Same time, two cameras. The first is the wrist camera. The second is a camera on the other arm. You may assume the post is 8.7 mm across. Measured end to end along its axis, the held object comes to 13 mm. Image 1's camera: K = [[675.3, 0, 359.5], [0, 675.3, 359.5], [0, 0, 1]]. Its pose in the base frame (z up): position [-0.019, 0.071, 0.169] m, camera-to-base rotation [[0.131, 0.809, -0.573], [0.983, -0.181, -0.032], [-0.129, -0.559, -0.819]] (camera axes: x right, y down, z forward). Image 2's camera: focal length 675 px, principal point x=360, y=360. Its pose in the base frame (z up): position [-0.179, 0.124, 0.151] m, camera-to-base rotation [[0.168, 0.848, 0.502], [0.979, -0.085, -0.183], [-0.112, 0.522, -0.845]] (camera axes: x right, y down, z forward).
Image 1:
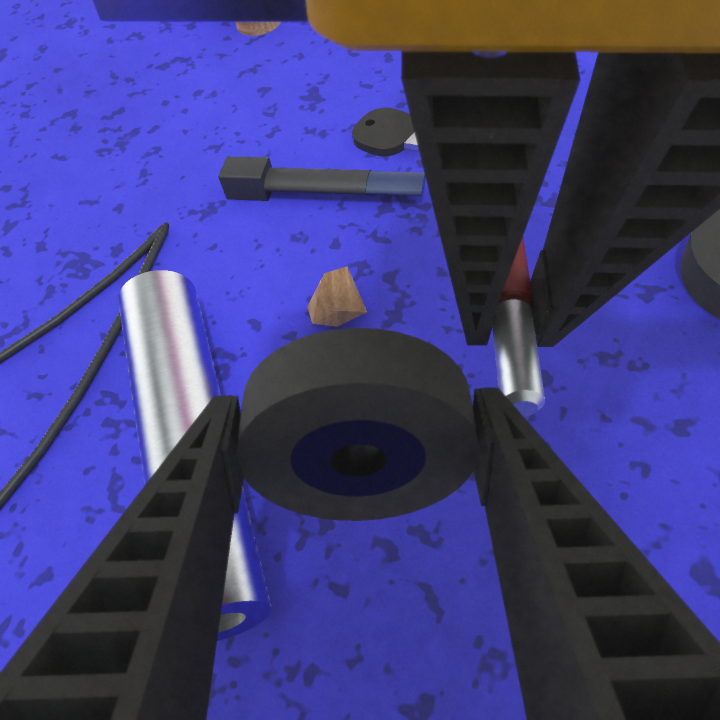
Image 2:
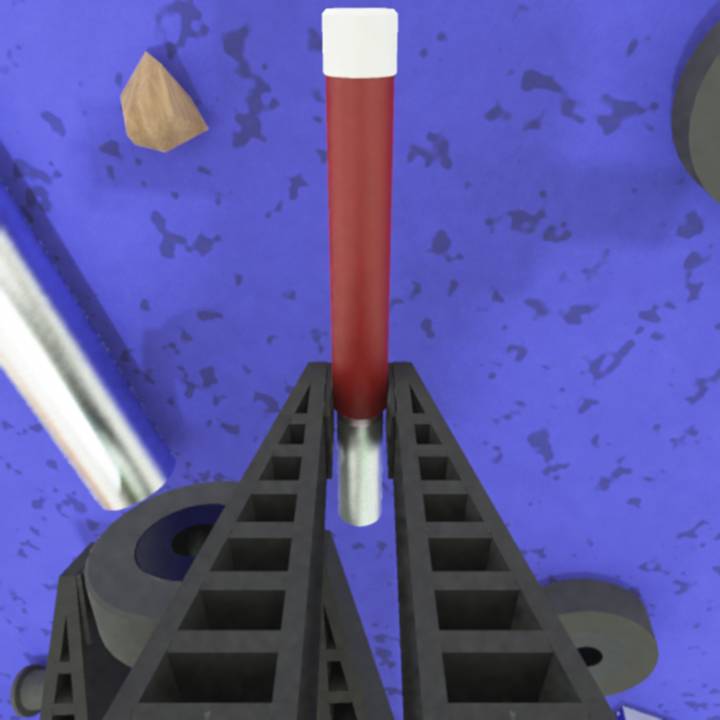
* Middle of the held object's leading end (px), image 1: x=356, y=404
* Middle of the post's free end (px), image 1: x=523, y=409
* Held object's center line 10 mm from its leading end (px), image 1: x=357, y=447
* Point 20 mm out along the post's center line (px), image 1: x=535, y=503
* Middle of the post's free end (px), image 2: x=360, y=516
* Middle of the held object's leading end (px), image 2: x=196, y=539
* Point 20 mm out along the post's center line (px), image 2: x=360, y=587
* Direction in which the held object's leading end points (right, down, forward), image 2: [-0.07, -0.91, -0.40]
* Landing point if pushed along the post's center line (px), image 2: x=195, y=530
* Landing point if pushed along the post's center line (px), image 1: x=357, y=393

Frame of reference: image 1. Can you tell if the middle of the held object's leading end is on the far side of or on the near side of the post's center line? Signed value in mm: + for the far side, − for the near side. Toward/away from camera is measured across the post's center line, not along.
-7

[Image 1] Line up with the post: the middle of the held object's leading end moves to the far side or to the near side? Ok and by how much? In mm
7 mm to the far side

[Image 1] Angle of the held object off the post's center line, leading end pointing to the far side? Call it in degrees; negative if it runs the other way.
5

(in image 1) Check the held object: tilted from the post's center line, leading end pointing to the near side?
No
